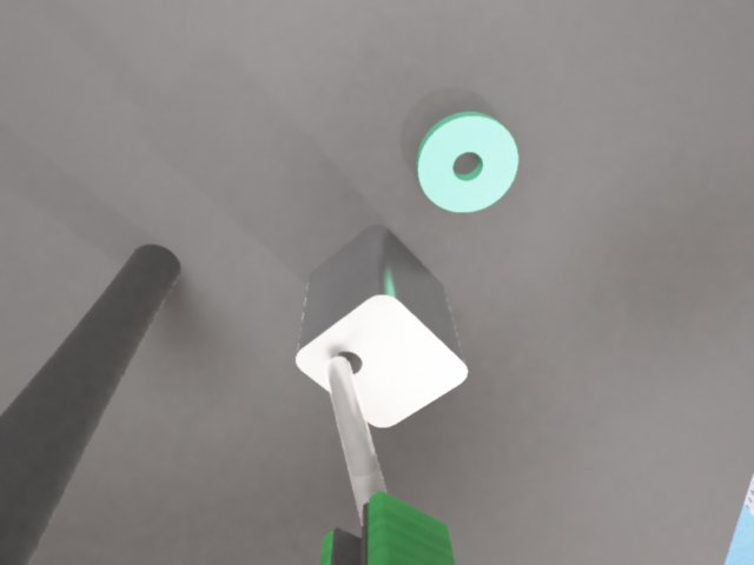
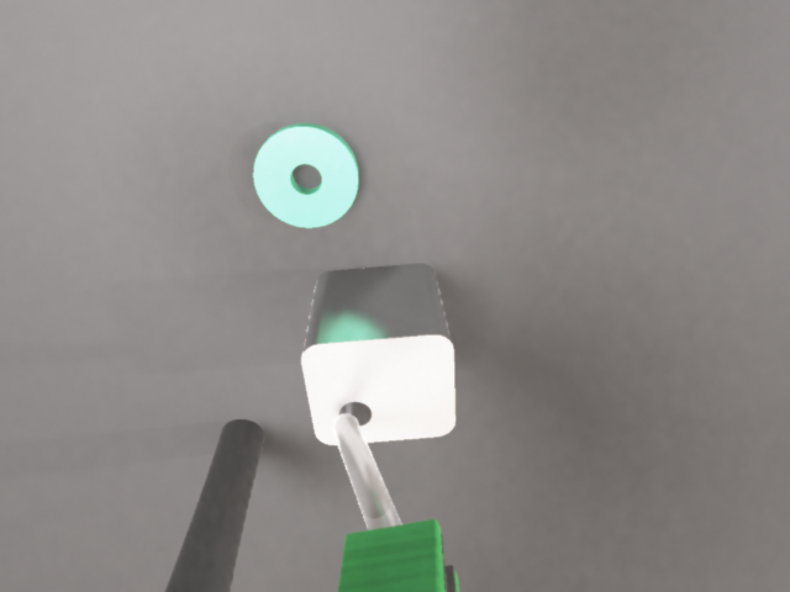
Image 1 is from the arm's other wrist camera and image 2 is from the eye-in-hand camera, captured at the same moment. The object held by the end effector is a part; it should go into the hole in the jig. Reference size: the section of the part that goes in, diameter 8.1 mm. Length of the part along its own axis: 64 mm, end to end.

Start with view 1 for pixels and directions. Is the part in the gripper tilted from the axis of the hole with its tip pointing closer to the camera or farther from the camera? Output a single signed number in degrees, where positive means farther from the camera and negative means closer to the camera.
-10

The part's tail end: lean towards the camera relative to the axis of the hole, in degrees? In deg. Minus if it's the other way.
-10

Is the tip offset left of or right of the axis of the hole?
Left

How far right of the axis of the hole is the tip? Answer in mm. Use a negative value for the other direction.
-3.1

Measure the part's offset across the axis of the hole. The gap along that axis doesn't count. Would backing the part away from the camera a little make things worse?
No

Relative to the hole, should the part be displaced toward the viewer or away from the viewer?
Away from the viewer

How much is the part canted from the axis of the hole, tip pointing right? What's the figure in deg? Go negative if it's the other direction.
-14

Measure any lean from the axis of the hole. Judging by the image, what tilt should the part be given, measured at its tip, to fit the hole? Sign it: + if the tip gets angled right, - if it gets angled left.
14°

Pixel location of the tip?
(336, 364)

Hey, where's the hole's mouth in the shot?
(346, 364)

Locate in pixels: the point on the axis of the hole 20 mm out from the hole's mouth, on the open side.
(345, 410)

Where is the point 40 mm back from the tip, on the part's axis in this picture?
(368, 485)

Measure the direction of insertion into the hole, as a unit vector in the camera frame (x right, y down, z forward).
[-0.03, -0.52, 0.86]

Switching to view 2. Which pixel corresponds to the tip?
(344, 423)

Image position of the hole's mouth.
(355, 414)

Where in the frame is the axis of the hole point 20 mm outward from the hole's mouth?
(354, 463)

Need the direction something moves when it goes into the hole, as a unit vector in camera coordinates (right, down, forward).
[-0.04, -0.48, 0.88]

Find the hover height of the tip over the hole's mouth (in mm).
2.7 mm

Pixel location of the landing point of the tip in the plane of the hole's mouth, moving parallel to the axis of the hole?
(344, 417)

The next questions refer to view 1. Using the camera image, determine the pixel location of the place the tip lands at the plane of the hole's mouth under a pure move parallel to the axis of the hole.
(336, 358)
